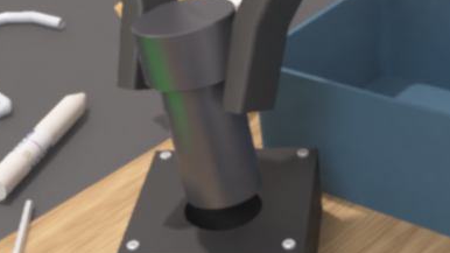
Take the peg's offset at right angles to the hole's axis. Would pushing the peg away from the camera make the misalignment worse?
No

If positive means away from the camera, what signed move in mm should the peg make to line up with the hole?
+1.2 mm

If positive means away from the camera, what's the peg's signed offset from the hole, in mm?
-1.2 mm

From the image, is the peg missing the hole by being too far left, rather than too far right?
No

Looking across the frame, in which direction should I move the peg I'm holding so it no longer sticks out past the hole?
To the left.

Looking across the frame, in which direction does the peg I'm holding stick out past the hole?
To the right.

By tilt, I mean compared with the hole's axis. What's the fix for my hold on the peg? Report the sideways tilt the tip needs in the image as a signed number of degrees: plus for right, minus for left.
-5.2°

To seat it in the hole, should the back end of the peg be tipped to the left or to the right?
right

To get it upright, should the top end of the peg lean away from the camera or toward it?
toward

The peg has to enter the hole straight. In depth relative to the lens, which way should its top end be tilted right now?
Toward the lens

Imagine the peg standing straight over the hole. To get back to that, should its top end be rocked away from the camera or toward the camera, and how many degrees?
Toward the camera, 5.1 degrees.
